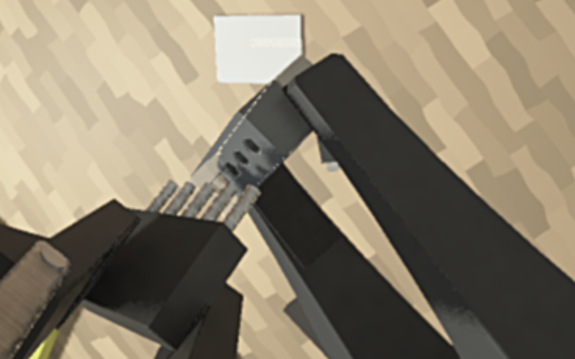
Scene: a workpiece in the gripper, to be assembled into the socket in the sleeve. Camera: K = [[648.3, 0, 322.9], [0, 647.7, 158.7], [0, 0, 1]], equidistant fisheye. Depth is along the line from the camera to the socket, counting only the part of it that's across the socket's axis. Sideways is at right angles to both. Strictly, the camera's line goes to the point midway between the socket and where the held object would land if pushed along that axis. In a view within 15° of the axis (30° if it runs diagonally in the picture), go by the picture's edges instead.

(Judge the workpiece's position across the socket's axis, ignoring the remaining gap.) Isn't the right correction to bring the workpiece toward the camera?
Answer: No
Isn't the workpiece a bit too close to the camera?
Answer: Yes
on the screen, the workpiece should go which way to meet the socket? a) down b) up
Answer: a
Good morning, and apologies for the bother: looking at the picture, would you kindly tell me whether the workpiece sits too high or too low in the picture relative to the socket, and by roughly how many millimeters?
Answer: Too high, by 1 mm
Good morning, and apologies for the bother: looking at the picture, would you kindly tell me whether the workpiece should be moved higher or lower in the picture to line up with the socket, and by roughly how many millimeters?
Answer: Lower, by 1 mm
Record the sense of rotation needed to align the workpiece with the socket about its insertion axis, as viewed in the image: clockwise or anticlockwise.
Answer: anticlockwise
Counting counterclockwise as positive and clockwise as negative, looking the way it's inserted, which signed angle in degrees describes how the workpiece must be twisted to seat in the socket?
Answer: 28.4°
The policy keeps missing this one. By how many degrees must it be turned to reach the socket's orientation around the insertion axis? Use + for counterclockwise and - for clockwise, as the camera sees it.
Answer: 28.4°
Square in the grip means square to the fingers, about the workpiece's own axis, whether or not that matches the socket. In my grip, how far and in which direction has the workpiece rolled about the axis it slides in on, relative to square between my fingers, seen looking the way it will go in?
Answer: 28.3° clockwise
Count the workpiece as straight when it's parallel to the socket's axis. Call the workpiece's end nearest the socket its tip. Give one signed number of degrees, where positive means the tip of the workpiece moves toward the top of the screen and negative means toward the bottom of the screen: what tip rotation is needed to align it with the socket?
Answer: -7.8
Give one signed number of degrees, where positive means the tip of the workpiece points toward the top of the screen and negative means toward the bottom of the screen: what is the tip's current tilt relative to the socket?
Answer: 7.8
